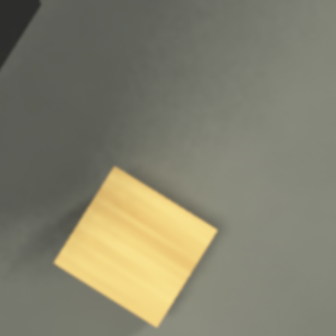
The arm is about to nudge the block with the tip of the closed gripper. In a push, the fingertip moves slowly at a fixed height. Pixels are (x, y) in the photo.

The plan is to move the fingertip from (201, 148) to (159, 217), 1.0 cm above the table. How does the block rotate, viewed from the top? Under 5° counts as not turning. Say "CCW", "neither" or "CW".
neither
